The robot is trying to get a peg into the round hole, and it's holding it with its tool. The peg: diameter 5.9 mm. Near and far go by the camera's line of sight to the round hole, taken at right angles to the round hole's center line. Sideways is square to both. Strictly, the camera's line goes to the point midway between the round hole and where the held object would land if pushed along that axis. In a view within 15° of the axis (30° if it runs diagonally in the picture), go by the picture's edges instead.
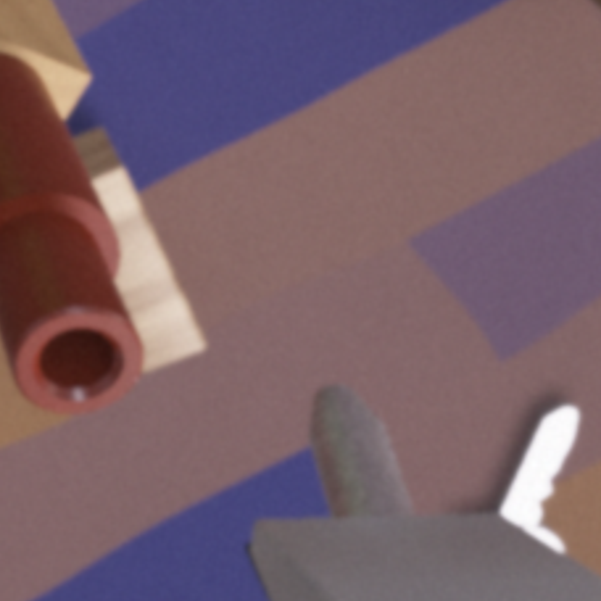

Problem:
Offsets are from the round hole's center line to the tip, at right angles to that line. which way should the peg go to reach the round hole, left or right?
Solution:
left

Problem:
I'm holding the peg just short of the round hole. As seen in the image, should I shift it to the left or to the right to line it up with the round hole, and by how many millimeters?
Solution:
To the left, 18.2 mm

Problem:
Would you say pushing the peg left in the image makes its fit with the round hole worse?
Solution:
No

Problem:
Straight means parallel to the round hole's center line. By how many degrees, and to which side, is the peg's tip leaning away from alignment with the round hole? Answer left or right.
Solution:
11 degrees, right

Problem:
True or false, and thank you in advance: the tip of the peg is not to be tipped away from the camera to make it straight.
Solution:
False

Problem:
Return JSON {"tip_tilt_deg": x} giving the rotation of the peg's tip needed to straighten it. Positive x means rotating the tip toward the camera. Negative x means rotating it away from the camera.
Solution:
{"tip_tilt_deg": -5}

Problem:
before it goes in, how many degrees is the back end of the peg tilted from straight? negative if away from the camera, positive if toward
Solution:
-5°
